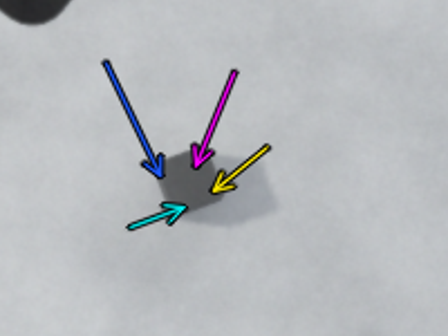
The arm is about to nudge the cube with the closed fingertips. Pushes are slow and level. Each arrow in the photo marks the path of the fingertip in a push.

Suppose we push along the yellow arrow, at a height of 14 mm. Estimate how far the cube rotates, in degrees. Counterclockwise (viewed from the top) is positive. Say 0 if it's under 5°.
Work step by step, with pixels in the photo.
The push goes from (267, 147) to (213, 190).
In the photo, it goes mostly left.
The center of mass is at (188, 182).
The push's line passes below the center of mass.
Pushing left, below the center of mass, turns it clockwise.
Answer: -37
